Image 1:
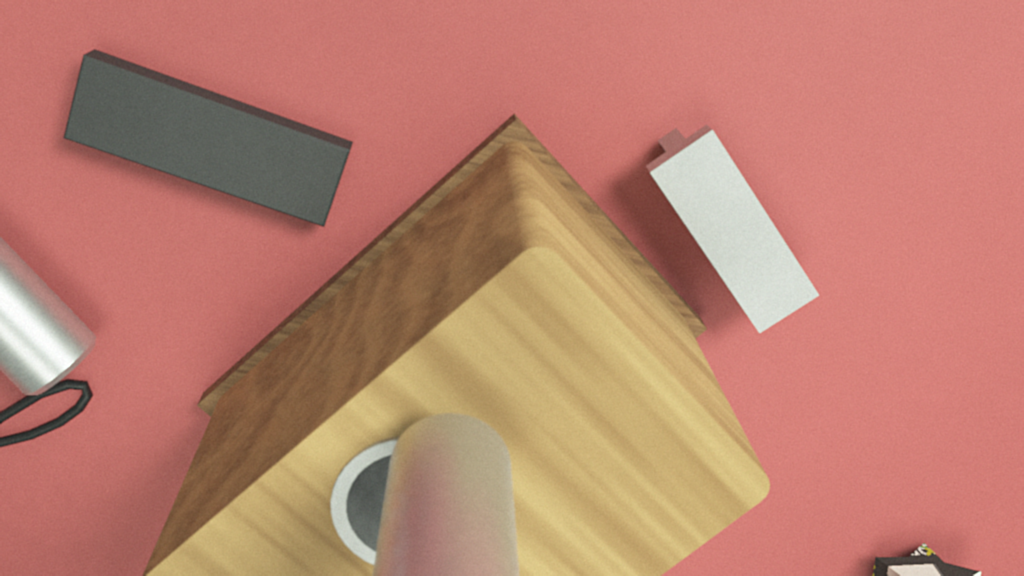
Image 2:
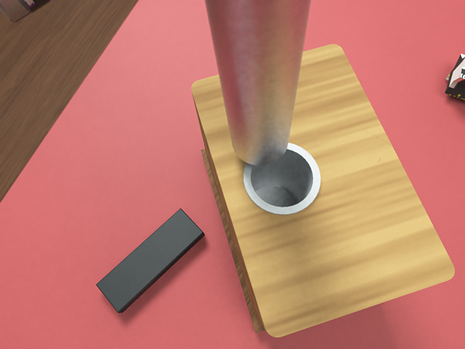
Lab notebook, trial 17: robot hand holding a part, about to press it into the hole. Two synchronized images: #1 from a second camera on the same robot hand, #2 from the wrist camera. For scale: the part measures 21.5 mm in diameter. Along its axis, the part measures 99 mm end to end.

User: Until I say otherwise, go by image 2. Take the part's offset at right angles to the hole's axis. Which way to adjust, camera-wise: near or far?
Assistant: Near.
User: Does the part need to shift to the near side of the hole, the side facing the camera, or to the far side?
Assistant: near
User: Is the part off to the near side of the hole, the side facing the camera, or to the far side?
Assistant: far
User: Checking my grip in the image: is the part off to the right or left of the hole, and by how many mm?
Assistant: Left, 10.9 mm
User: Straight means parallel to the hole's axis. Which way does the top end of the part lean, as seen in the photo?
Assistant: Left
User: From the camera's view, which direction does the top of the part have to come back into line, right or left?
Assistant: Right
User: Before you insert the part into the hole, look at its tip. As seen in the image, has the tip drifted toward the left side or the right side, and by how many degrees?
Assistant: The right side, 3 degrees
